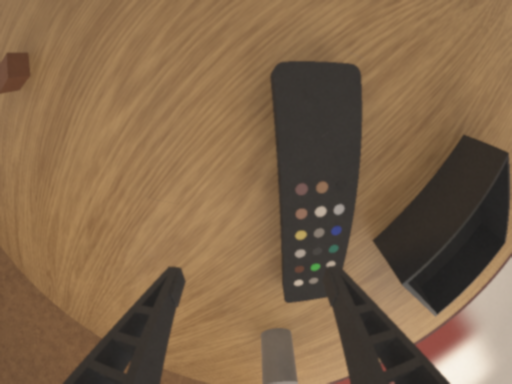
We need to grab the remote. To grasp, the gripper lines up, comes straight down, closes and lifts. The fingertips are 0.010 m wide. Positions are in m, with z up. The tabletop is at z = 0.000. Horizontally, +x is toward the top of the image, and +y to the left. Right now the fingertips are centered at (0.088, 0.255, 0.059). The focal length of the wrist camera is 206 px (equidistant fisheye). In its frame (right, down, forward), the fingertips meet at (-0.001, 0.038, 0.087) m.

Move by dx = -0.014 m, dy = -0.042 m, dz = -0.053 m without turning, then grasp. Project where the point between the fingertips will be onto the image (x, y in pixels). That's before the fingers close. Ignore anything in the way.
(312, 231)

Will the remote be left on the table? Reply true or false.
false
